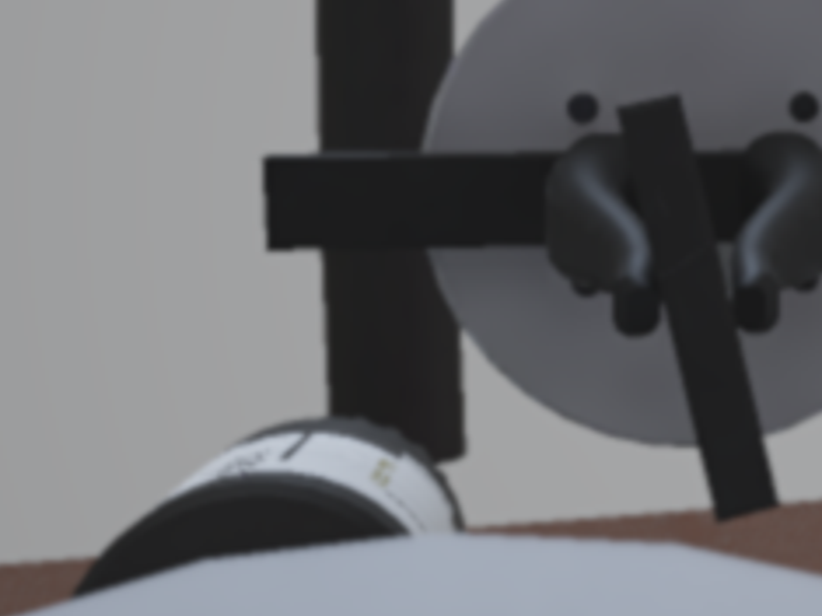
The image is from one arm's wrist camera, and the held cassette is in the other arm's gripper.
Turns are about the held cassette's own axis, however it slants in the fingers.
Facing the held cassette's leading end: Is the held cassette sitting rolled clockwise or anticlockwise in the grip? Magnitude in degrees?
13° anticlockwise
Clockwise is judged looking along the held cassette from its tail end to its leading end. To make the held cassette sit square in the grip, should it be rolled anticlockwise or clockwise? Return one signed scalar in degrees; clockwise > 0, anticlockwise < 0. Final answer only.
-13
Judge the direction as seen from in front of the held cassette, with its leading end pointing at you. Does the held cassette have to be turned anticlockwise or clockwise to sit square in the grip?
clockwise
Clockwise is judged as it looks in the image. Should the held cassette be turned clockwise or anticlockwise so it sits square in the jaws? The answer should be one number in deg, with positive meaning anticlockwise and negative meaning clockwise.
-13
